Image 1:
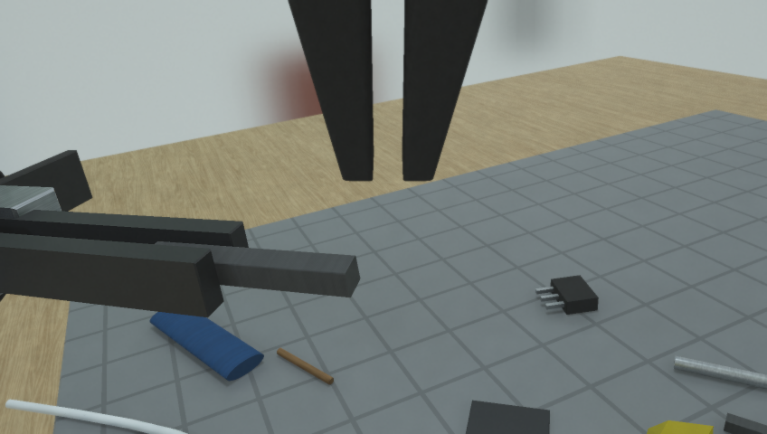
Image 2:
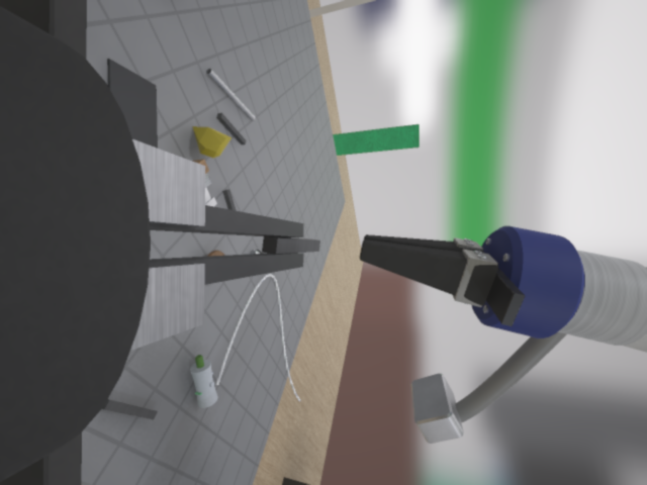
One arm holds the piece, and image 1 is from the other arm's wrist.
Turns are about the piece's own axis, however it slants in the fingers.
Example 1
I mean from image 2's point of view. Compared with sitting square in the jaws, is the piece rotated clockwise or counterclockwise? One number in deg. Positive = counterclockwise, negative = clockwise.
-7
